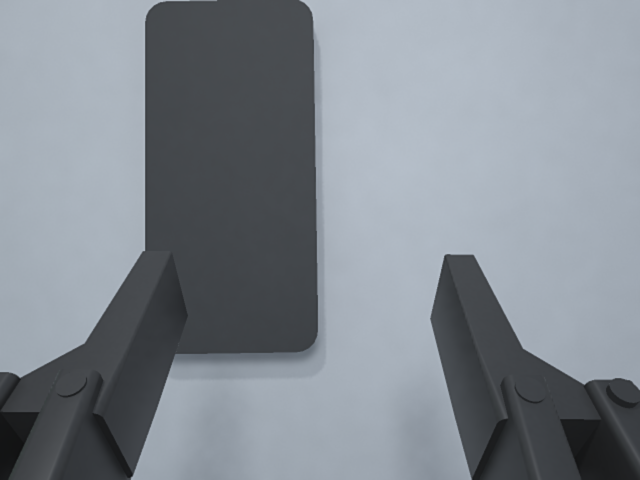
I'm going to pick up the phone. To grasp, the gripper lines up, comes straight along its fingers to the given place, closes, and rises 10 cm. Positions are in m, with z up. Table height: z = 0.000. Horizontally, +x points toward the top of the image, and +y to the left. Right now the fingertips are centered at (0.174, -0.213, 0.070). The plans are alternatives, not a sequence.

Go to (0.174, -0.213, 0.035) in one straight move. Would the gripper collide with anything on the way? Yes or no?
No

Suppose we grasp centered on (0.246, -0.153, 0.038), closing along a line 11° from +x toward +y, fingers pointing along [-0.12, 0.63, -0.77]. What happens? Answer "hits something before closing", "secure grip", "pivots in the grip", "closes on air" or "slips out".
closes on air
